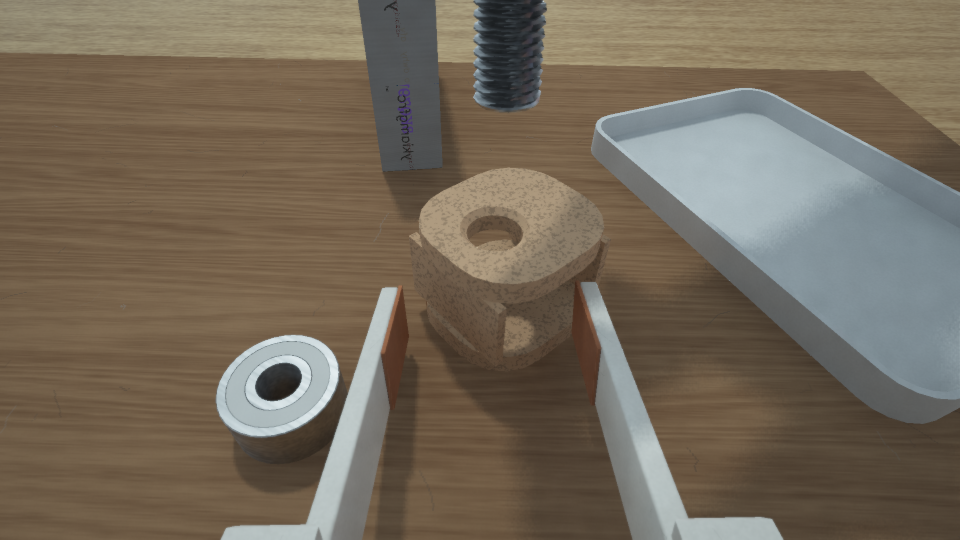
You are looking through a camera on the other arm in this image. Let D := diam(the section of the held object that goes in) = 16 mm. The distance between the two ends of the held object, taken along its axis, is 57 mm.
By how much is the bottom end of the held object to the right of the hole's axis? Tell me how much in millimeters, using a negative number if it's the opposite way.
1.3

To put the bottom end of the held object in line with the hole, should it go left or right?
Left

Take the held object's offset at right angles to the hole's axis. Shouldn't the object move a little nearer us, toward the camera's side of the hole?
No

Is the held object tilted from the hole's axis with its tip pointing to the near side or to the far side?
Near side
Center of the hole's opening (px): (495, 227)
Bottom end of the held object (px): (506, 100)
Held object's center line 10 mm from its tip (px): (508, 56)
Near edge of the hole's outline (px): (493, 246)
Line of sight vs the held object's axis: 67.8°
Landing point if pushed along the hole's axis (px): (499, 231)
